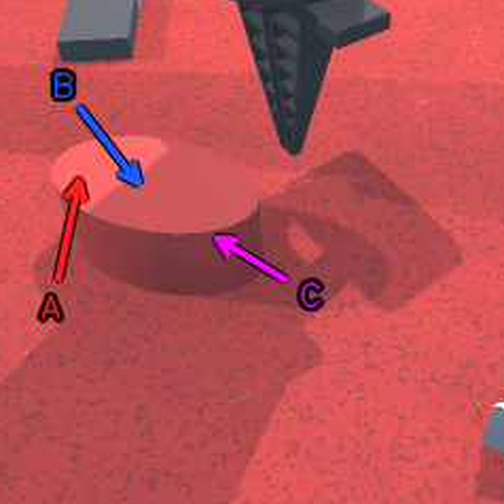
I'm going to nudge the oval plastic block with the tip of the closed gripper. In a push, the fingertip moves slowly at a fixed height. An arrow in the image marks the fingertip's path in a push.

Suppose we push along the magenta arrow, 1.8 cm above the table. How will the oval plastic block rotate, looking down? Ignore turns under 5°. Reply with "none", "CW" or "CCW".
none
